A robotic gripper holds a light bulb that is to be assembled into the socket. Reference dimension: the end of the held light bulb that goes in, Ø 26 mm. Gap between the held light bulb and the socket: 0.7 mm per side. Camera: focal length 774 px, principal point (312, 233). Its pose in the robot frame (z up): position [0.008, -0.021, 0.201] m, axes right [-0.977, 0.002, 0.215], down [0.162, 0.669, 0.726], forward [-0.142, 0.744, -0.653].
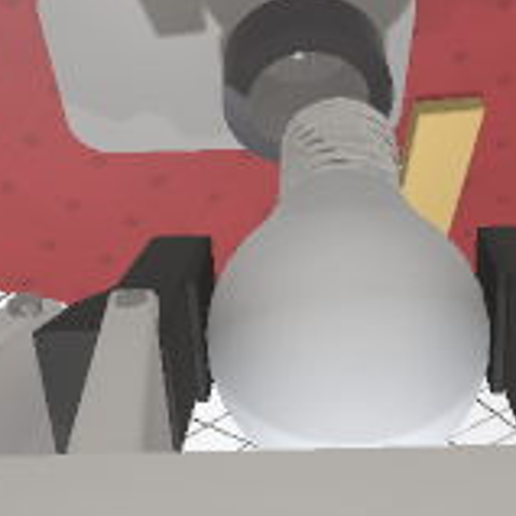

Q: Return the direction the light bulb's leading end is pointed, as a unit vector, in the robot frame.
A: [-0.21, 0.11, -0.97]
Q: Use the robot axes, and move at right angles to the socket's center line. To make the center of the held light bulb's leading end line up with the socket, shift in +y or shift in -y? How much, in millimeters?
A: -y, 5.1 mm
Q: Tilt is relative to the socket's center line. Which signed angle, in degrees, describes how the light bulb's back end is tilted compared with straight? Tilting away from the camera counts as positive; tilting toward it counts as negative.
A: -6°
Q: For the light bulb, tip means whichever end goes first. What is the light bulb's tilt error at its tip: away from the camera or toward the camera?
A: The tip is off by 6° away from the camera.
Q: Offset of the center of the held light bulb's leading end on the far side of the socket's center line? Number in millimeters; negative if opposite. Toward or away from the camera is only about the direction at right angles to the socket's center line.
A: +5.7
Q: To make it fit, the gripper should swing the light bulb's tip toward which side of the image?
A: Left
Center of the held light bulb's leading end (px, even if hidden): (338, 144)
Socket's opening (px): (308, 103)
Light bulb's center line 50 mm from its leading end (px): (346, 310)
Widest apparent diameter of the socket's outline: 121 px
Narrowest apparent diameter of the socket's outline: 96 px
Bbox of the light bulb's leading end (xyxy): [285, 98, 390, 185]
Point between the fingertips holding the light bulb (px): (344, 287)
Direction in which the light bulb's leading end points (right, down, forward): [0.00, -0.67, 0.74]
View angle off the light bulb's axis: 35°
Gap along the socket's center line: 8.5 mm
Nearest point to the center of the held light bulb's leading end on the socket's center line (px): (311, 128)
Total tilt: 7°
